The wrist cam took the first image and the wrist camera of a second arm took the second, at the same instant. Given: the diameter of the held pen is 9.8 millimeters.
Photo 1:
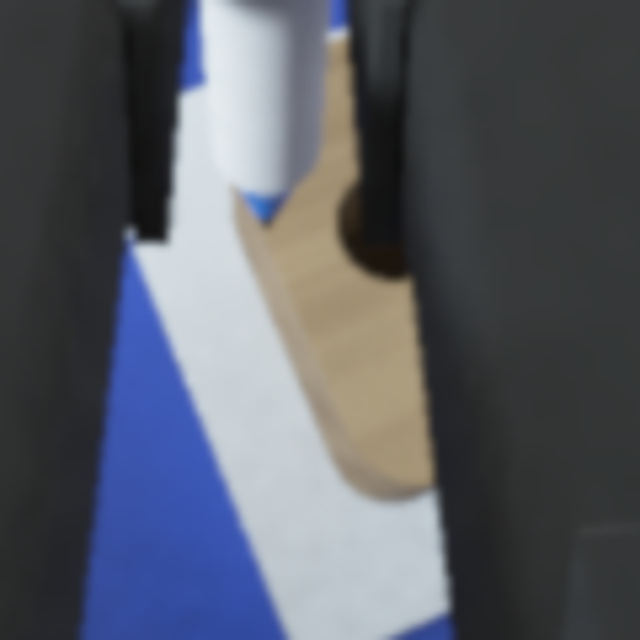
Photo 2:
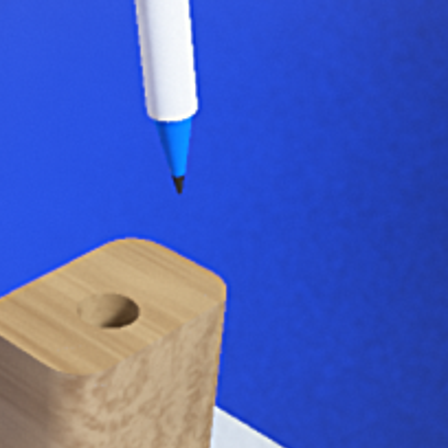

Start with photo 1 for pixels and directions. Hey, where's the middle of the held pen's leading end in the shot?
(266, 223)
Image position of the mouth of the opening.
(393, 223)
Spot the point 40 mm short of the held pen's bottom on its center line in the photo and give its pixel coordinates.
(266, 42)
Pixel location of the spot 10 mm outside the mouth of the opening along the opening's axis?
(399, 206)
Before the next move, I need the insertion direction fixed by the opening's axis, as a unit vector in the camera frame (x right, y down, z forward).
[0.00, 0.38, 0.92]
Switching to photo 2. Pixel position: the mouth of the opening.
(108, 310)
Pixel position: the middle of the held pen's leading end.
(179, 192)
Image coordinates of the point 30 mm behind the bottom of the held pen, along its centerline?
(167, 64)
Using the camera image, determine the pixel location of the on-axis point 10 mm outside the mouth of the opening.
(110, 273)
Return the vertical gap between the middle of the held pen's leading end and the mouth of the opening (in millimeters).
38 mm
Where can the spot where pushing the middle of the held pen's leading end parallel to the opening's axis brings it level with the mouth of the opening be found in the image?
(167, 342)
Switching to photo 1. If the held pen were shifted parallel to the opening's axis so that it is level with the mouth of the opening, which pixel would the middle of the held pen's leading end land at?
(265, 286)
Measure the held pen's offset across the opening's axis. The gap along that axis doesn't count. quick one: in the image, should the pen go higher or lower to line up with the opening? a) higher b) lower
a
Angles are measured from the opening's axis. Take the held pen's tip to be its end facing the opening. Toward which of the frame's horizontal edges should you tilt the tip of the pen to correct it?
Toward the top edge
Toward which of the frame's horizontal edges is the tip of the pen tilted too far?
Toward the bottom edge
